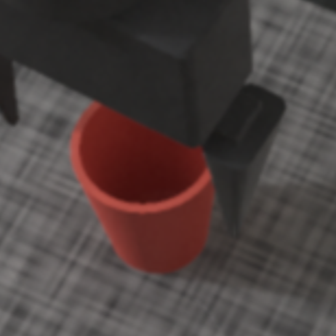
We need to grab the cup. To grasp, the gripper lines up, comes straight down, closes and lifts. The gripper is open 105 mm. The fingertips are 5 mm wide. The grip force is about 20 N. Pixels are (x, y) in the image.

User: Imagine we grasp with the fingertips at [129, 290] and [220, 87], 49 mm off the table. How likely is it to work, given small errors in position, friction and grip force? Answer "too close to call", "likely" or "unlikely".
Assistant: likely
